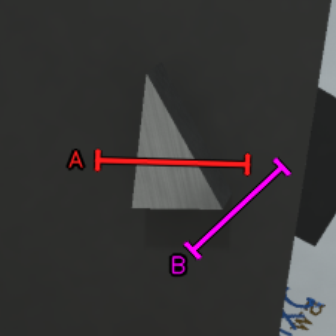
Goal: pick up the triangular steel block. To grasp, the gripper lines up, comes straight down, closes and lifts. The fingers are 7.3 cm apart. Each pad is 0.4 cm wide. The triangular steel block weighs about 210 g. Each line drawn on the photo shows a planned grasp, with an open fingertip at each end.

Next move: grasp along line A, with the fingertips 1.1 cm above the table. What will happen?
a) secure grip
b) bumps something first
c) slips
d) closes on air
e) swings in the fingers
a
